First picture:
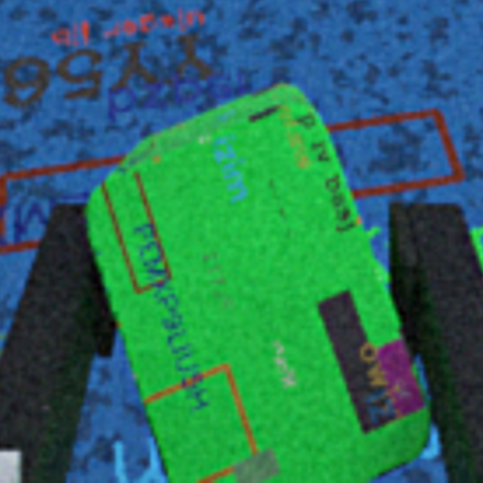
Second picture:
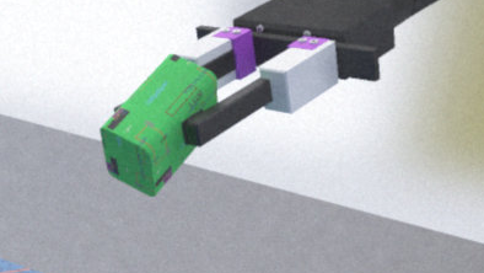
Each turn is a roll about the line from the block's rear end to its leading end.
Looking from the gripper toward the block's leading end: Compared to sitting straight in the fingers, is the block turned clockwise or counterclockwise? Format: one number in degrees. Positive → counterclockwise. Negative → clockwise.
21

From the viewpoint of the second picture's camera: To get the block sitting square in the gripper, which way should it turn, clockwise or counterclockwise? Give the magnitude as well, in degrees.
counterclockwise, 21°

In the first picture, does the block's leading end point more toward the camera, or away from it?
away
